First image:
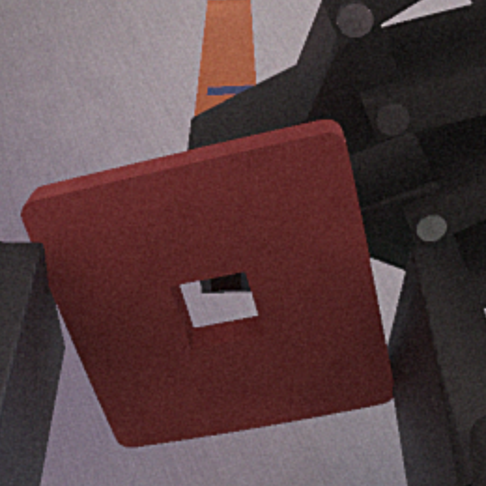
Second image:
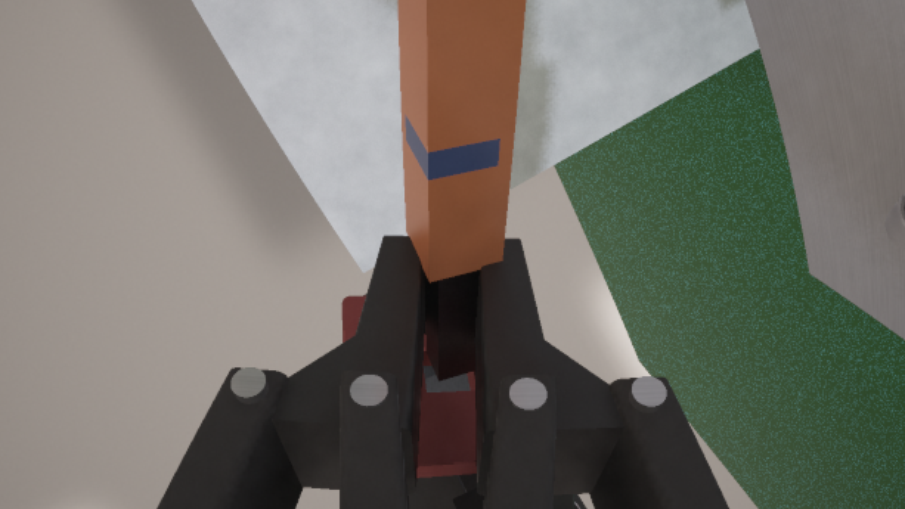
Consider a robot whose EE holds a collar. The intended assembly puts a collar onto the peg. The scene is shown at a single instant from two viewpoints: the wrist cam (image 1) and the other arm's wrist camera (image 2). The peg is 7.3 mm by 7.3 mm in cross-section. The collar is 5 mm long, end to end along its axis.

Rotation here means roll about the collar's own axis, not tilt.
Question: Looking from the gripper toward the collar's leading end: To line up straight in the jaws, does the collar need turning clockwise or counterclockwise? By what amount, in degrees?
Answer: clockwise, 15°
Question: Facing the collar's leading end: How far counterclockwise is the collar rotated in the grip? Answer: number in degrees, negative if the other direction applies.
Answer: -15
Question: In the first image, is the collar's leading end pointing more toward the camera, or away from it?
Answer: away
